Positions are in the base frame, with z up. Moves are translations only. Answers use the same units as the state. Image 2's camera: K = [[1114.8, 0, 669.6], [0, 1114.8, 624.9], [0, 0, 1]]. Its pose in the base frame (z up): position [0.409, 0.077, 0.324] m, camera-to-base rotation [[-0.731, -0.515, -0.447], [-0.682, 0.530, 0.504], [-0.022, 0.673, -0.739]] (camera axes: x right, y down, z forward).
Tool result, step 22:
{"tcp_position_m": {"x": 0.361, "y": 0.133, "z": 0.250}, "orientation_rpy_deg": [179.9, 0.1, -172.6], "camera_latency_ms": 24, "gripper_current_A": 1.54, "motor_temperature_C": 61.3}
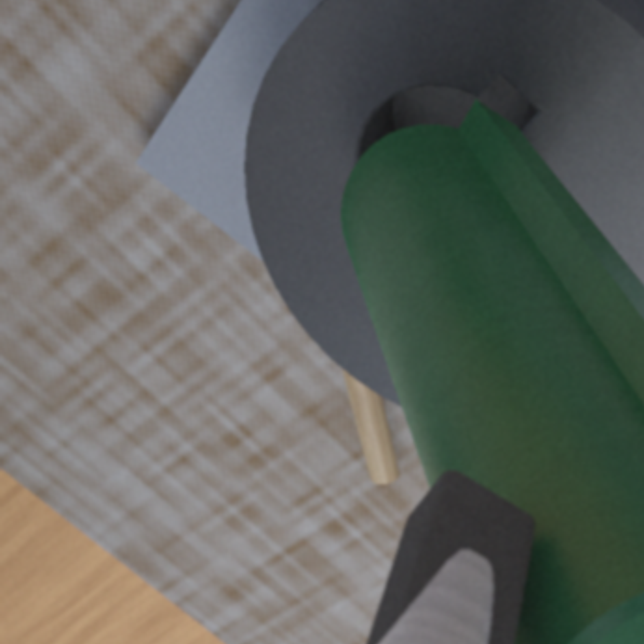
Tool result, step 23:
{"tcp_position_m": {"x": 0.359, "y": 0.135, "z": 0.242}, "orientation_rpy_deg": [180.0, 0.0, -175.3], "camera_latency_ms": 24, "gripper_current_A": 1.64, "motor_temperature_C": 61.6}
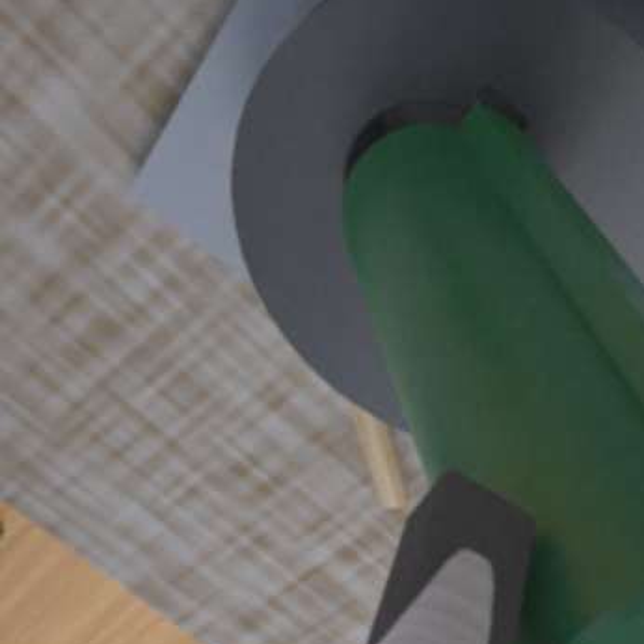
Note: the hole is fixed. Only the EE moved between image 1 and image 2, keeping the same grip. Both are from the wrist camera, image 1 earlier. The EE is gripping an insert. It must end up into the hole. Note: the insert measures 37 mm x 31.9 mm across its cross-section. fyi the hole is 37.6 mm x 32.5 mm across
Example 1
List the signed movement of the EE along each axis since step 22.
{"x": -0.002, "y": 0.002, "z": -0.008}
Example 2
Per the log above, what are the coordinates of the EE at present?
{"x": 0.359, "y": 0.135, "z": 0.242}
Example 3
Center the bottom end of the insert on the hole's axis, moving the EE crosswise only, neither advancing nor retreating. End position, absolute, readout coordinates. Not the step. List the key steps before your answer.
Now at {"x": 0.359, "y": 0.135, "z": 0.242}
Move by {"x": 0.001, "y": -0.001, "z": 0.000}
x: 0.359 + 0.001 = 0.360
y: 0.135 - 0.001 = 0.134
z: 0.242 + 0.000 = 0.242
Answer: {"x": 0.360, "y": 0.134, "z": 0.242}
